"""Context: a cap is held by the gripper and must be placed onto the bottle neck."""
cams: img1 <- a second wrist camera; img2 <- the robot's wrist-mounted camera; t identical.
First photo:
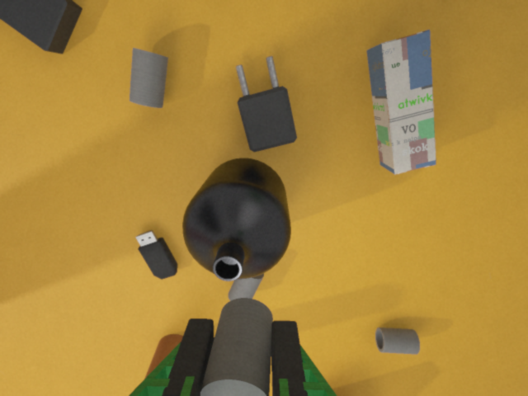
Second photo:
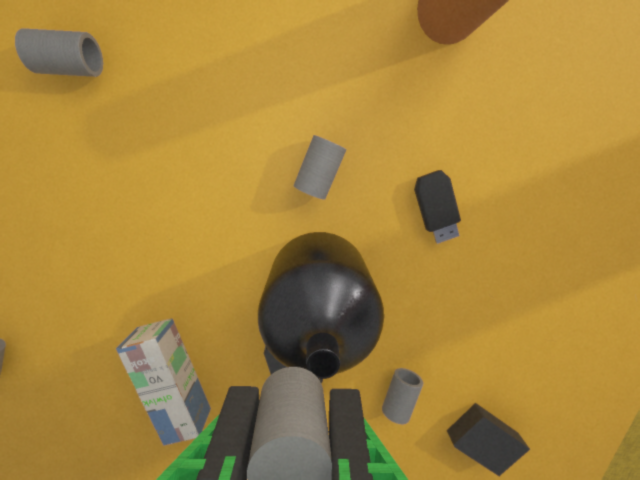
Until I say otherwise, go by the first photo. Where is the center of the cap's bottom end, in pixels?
(246, 316)
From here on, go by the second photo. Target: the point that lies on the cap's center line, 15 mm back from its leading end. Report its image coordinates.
(291, 428)
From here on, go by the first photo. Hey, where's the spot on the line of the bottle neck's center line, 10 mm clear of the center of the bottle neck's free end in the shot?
(223, 283)
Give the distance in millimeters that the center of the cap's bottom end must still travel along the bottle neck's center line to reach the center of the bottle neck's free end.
23 mm
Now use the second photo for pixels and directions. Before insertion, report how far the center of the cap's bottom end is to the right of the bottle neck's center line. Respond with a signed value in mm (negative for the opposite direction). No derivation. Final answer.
-11
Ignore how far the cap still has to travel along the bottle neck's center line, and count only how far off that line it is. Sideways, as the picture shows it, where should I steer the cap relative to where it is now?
Further right
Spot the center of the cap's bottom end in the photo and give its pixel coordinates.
(292, 395)
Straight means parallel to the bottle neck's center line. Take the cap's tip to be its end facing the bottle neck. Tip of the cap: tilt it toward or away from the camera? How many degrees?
Toward, 5°
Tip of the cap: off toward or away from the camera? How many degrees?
Away, 5°
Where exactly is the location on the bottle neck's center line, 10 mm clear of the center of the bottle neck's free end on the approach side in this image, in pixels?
(324, 381)
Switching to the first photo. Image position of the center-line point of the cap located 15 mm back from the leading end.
(241, 353)
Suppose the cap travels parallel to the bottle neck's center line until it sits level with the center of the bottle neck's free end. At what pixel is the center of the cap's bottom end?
(250, 279)
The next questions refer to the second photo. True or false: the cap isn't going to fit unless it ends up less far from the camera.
False
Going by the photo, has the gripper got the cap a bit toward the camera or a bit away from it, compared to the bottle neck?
A bit toward the camera, 5 mm.
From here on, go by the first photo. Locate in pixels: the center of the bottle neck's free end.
(227, 269)
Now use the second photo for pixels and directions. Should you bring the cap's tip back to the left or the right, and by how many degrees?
The right, 2°
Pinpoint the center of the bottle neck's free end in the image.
(323, 364)
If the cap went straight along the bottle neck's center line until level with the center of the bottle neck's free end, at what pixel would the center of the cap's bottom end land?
(295, 353)
